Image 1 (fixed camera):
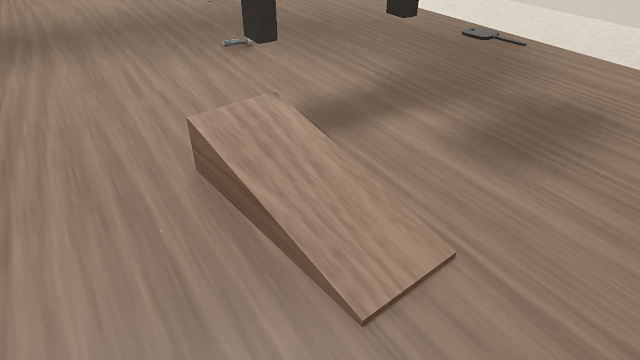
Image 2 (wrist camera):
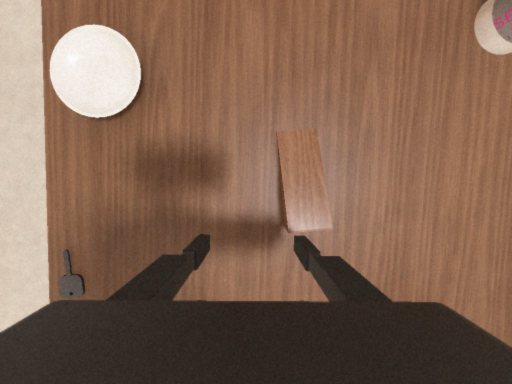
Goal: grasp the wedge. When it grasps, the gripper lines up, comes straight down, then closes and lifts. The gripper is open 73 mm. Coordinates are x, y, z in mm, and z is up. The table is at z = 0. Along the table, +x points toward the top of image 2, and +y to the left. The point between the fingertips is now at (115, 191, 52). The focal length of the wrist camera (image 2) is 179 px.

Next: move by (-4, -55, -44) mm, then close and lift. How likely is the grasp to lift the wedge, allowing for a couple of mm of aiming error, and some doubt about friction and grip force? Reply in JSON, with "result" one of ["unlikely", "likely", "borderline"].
{"result": "borderline"}

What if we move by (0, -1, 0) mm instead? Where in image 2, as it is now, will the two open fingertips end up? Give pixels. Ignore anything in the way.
(210, 242) and (294, 243)

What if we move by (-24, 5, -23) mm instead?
(210, 258) and (283, 259)

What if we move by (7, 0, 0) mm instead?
(210, 235) and (293, 236)

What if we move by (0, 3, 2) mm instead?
(206, 243) and (290, 244)

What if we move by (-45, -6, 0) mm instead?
(218, 292) and (300, 292)

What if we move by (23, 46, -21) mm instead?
(168, 212) and (242, 213)

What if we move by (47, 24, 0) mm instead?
(180, 188) and (266, 189)

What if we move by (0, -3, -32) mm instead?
(220, 232) and (289, 233)
